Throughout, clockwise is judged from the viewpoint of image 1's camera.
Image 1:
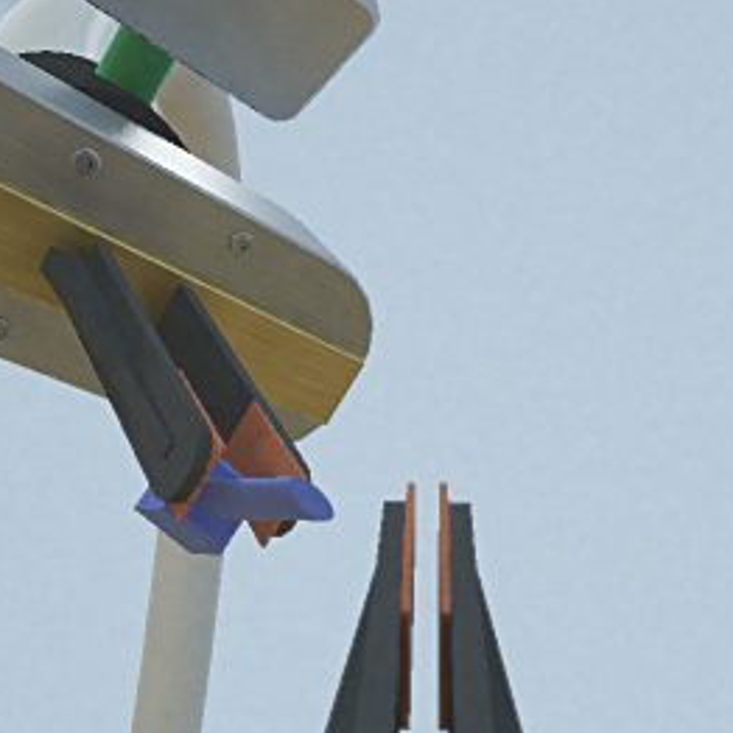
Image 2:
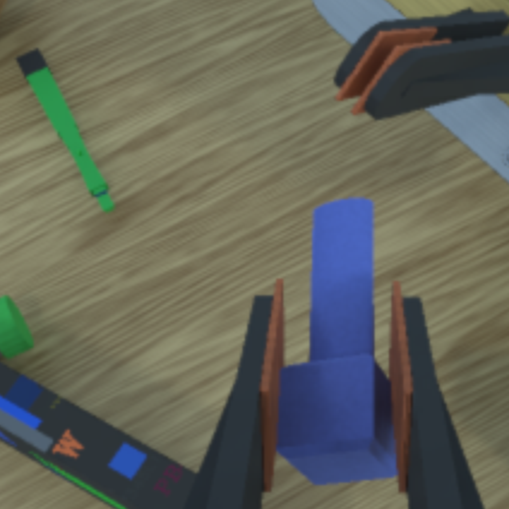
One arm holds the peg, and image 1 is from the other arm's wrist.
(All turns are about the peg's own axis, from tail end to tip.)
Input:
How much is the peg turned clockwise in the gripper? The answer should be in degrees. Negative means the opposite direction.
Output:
20

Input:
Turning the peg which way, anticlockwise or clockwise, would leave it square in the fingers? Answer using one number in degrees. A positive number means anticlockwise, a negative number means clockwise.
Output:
20
